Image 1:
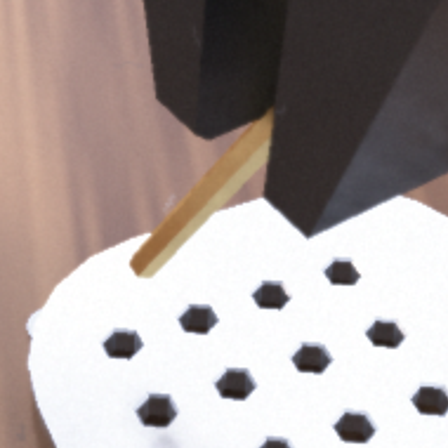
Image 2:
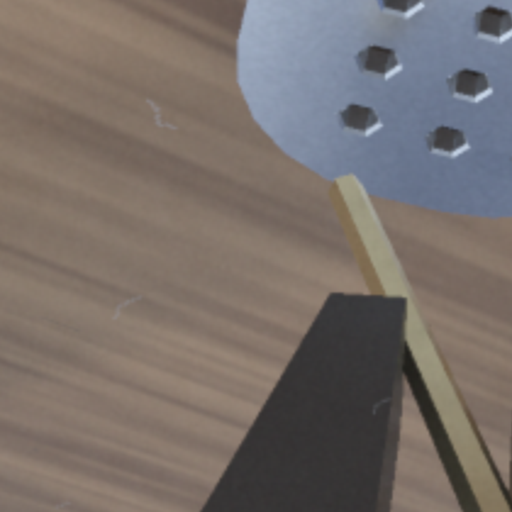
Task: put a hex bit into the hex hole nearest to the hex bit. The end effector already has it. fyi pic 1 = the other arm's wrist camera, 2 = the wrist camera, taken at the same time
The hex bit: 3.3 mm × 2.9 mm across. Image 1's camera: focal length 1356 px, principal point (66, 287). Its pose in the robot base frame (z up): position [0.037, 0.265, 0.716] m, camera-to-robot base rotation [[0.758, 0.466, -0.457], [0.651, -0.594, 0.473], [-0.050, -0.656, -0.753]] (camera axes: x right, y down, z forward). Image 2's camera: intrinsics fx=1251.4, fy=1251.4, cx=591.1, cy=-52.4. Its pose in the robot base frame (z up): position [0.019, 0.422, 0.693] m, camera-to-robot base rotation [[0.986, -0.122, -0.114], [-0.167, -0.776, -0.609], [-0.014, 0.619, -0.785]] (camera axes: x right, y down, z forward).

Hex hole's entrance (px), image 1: (122, 343)
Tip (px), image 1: (141, 267)
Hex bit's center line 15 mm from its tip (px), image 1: (217, 186)
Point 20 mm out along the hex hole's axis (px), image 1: (118, 212)
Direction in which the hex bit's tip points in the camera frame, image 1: [-0.43, 0.49, 0.76]
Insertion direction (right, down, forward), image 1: [0.05, 0.66, 0.75]
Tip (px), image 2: (344, 188)
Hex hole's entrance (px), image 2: (358, 120)
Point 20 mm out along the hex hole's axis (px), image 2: (323, 280)
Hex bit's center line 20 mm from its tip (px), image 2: (399, 309)
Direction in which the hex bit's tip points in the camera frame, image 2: [-0.39, -0.33, 0.86]
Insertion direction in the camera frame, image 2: [0.01, -0.62, 0.78]
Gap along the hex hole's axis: 11.0 mm
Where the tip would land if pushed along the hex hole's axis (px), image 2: (363, 105)
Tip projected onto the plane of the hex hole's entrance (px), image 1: (142, 336)
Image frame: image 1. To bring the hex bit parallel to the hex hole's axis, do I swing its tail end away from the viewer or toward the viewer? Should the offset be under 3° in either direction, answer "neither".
Away
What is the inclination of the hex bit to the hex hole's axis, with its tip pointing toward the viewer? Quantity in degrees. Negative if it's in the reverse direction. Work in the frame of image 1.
-8
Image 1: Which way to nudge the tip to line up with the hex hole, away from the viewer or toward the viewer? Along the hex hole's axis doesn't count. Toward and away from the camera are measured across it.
Toward
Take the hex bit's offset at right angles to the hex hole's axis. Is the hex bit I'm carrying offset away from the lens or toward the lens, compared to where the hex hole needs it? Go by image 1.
It's offset away from the lens.
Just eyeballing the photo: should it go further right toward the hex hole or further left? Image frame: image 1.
It should go further left.
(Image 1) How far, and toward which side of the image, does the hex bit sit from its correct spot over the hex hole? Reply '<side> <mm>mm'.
right 2.1mm
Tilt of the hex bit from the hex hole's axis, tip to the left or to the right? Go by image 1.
Left
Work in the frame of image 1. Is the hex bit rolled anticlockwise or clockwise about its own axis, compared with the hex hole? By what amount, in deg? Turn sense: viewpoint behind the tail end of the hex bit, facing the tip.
18° anticlockwise
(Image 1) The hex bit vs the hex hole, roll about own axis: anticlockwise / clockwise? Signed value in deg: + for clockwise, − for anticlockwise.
-18
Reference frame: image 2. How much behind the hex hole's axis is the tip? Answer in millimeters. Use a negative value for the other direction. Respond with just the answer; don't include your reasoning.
-2.3
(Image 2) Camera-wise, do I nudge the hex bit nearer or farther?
farther
